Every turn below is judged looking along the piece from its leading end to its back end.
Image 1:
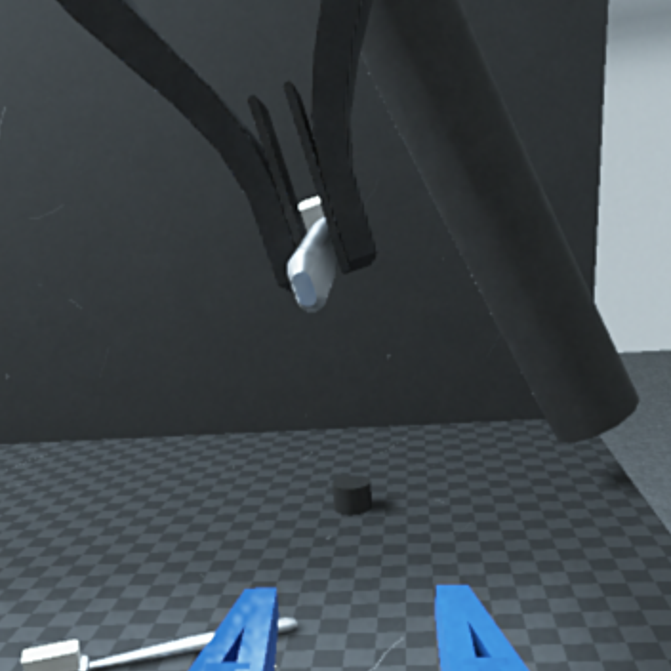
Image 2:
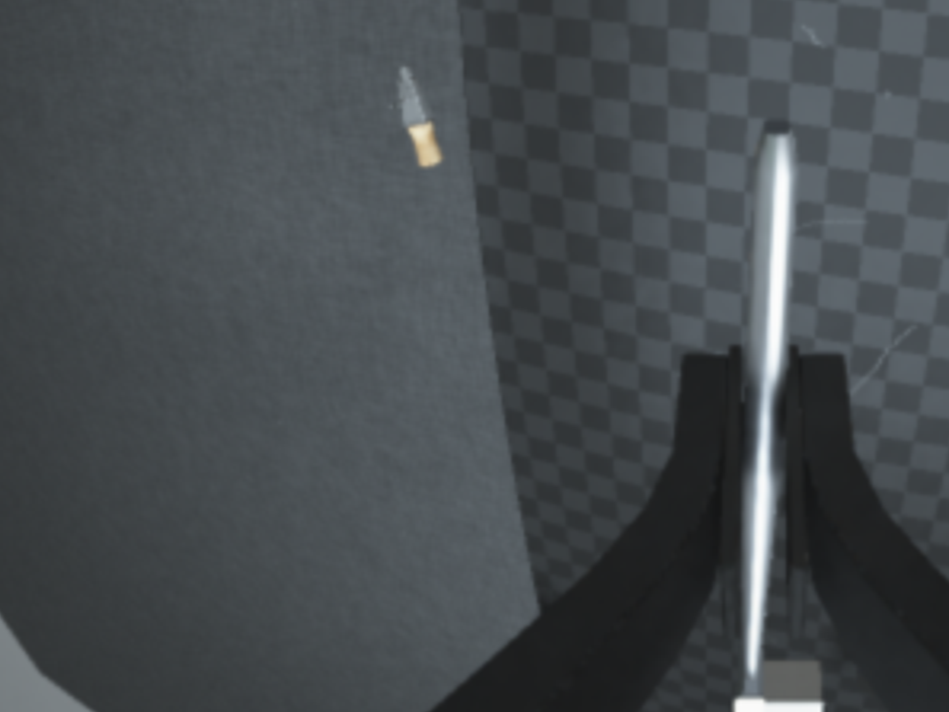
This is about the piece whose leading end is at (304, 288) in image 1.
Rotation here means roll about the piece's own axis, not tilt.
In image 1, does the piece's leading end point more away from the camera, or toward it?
toward
